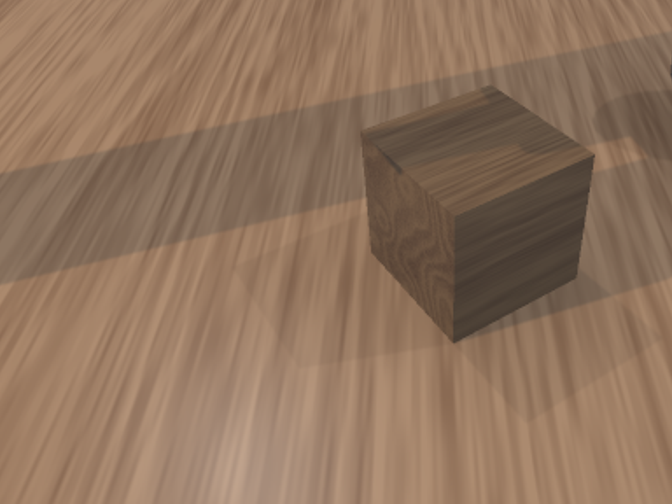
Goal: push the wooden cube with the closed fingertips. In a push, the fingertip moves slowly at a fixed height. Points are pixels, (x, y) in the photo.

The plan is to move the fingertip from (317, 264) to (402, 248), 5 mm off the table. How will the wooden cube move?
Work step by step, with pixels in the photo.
In the photo, it goes mostly right.
The center of mass is at (473, 207). Projected to the push's height, it's at (471, 256).
The push's line passes above the center of mass.
Pushing right, above the center of mass, turns it clockwise.
Answer: It slides, and turns clockwise by about 15° (seen from above).
